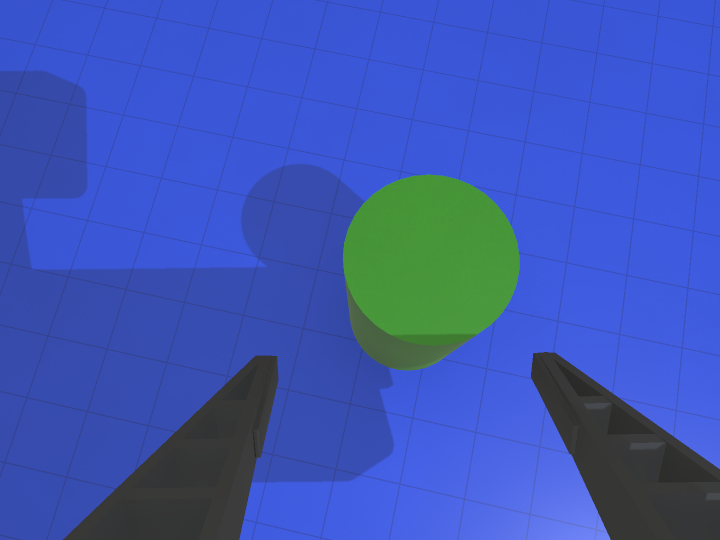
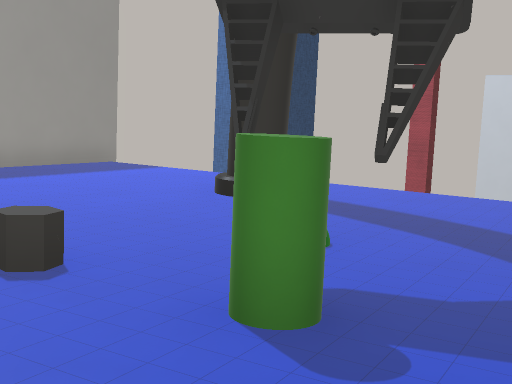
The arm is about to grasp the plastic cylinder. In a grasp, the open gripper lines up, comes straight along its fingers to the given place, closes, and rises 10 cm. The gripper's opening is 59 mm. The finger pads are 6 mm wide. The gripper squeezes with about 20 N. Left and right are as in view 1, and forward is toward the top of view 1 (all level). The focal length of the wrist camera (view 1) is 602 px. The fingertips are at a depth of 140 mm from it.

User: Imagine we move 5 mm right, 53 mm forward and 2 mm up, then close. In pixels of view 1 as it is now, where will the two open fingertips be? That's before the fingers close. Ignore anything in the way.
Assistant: (301, 154) and (537, 151)

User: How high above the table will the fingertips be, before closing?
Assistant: 71 mm

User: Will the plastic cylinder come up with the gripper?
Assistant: No
